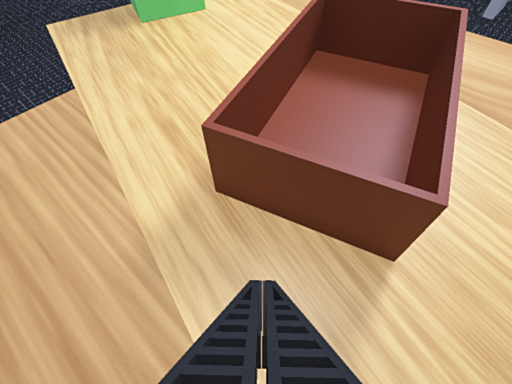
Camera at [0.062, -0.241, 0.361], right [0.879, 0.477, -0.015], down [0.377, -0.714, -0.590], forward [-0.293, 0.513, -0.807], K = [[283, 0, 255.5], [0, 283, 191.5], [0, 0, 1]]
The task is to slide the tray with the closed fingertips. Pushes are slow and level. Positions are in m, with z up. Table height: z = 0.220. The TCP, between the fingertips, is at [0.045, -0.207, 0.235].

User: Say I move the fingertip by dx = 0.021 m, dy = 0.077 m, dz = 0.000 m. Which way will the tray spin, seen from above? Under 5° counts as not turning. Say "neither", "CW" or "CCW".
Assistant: CCW

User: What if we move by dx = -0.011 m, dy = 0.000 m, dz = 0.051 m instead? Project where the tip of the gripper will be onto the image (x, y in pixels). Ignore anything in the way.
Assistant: [230, 224]
